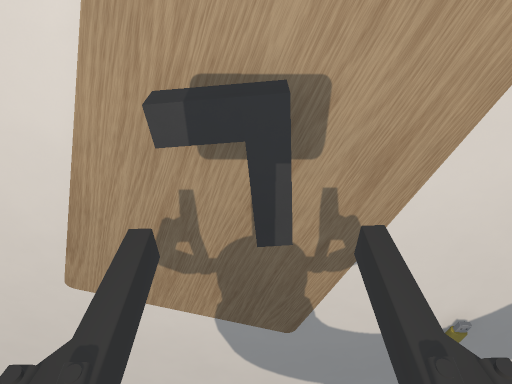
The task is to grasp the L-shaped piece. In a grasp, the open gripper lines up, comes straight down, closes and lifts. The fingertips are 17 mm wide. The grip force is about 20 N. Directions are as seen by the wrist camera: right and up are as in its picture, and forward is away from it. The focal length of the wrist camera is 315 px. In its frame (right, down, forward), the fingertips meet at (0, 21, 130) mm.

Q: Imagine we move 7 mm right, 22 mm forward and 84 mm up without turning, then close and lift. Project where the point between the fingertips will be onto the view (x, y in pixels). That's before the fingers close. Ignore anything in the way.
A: (271, 61)

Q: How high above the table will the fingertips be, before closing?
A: 12 mm

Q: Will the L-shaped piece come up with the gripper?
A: No
